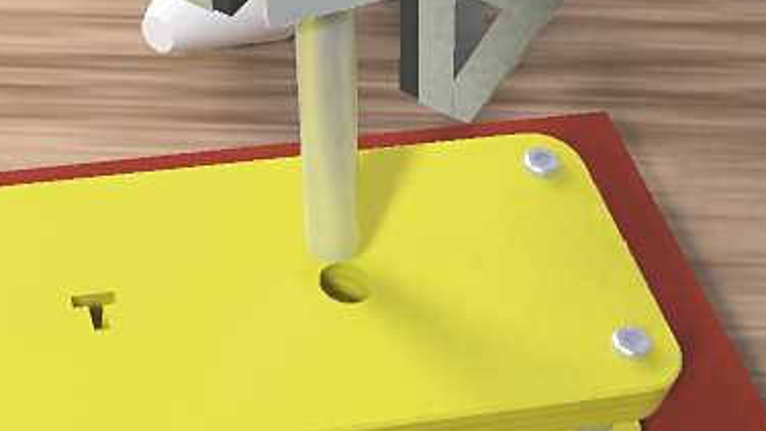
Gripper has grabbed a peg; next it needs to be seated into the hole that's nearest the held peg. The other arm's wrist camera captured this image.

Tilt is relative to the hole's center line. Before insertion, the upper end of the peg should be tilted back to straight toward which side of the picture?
Right
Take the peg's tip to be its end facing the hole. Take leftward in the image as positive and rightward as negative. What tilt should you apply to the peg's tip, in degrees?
12°
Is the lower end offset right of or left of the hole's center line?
left
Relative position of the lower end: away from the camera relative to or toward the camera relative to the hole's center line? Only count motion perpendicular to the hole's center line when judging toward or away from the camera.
away
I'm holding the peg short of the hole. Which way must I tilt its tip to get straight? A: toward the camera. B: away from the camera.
A
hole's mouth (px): [346, 282]
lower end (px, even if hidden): [333, 246]
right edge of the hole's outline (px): [372, 290]
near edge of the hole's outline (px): [340, 302]
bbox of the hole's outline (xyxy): [319, 262, 372, 303]
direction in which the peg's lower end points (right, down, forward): [0.15, 0.57, 0.81]
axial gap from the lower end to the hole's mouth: 2.3 mm
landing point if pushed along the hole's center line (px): [328, 261]
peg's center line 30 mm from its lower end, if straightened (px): [399, 21]
